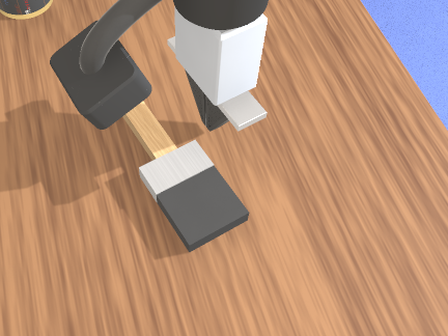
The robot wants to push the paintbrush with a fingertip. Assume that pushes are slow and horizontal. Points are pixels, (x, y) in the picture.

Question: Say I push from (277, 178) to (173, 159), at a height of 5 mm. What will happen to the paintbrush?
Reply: It slides along with almost no turn.

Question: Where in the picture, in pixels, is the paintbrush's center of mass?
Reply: (171, 163)

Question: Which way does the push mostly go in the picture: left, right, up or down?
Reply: left
